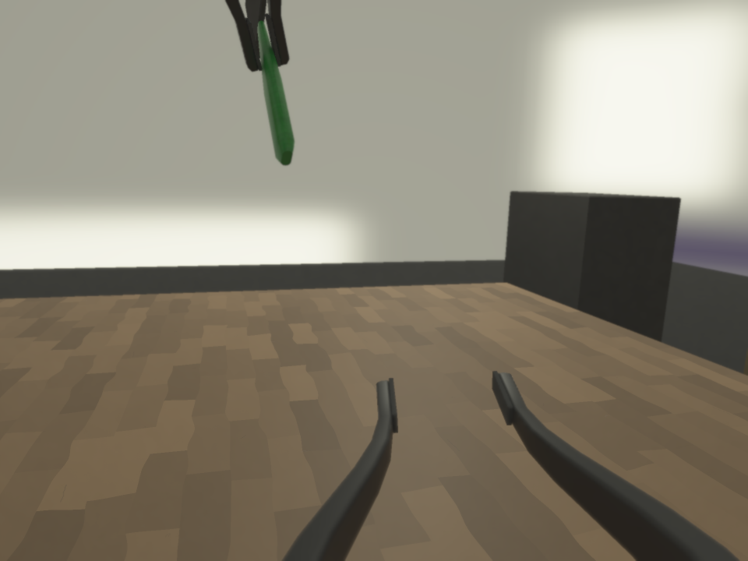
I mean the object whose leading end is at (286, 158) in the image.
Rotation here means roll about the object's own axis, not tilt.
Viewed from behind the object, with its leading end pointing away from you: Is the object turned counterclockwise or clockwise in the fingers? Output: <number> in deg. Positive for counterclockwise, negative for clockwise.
+16

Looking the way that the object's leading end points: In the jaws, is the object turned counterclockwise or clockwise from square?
counterclockwise

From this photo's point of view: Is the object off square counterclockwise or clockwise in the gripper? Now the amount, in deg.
clockwise, 16 degrees
